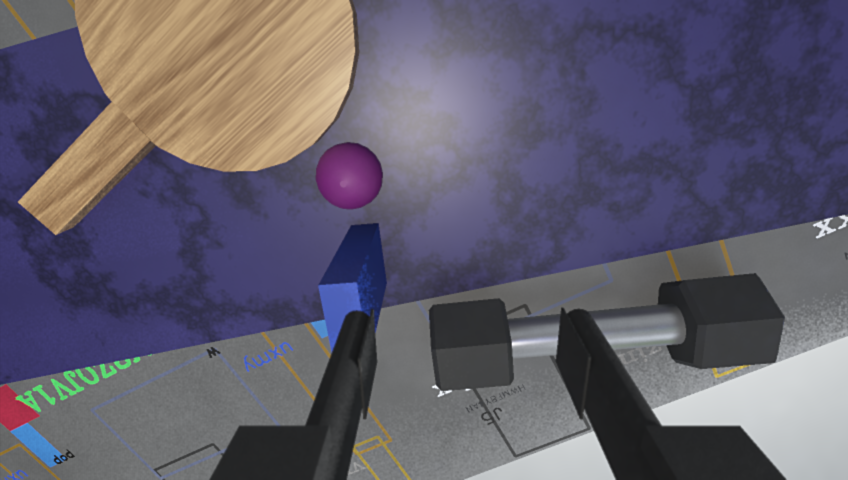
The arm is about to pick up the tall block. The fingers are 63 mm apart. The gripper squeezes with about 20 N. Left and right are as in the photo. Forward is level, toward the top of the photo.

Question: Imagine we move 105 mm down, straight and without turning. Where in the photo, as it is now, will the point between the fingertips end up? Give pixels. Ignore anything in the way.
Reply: [453, 231]

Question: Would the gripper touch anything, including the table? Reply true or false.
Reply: true
